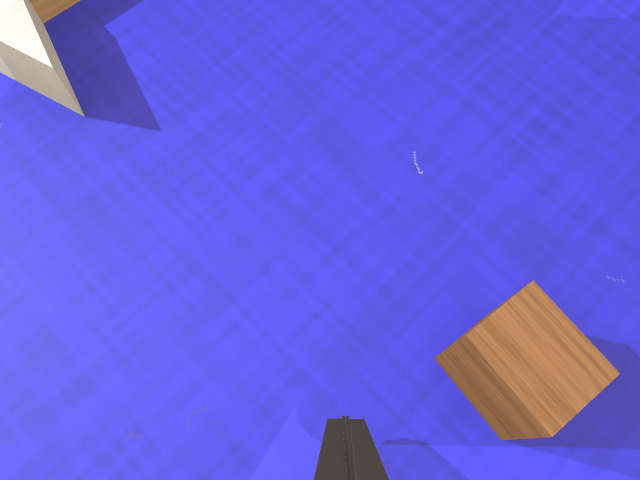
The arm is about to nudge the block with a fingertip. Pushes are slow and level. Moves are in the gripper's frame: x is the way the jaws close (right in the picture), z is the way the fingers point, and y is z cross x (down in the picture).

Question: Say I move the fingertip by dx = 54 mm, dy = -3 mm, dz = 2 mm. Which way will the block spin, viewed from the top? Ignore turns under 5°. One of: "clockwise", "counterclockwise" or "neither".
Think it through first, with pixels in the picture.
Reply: The push goes from (344, 436) to (556, 424).
In the picture, it goes mostly right.
The center of mass is at (516, 365). Projected to the push's height, it's at (508, 368).
The push's line passes below the center of mass.
Pushing right, below the center of mass, turns it counterclockwise.
Answer: counterclockwise
